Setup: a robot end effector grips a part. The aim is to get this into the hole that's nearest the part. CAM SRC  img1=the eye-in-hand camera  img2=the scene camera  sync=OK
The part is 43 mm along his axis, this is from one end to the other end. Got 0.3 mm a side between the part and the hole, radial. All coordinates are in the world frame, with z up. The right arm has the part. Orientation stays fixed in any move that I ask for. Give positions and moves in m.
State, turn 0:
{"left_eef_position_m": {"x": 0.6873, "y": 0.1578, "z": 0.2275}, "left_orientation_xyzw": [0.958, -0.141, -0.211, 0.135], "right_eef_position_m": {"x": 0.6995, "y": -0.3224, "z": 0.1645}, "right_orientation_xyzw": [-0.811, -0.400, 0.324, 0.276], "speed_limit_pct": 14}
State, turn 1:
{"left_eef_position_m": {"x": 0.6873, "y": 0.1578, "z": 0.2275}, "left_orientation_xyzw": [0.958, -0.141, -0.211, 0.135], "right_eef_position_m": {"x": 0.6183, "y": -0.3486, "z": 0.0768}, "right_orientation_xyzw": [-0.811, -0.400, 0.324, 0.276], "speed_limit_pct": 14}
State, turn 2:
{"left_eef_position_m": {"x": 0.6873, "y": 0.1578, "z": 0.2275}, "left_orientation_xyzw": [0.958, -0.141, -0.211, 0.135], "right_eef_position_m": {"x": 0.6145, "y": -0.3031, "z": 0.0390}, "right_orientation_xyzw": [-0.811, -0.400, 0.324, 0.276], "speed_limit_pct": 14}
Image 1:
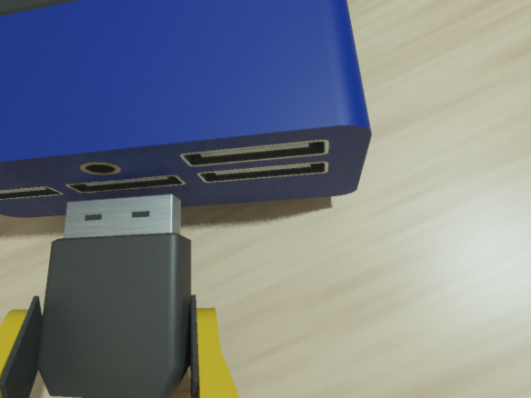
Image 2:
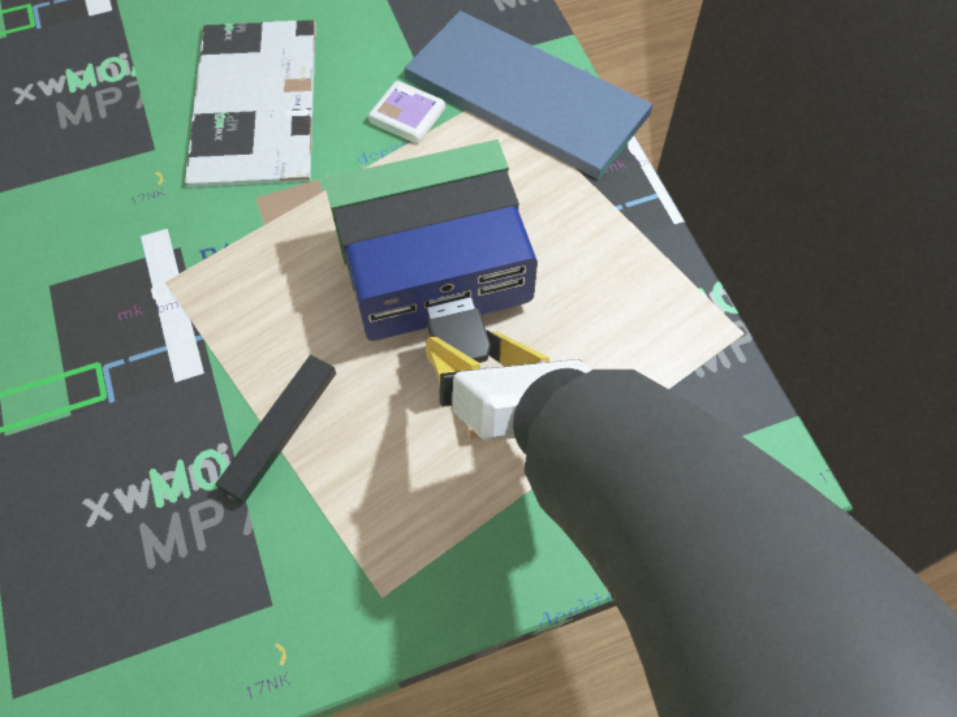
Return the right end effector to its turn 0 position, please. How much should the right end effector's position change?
{"x": 0.0850, "y": -0.0193, "z": 0.1255}
